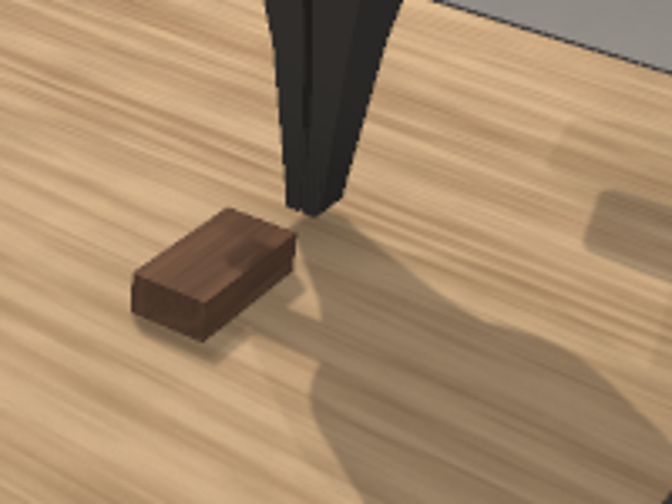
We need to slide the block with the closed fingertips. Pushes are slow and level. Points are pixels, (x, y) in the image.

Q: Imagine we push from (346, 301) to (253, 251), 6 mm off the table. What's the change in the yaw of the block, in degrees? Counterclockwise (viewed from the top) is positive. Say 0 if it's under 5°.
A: 33
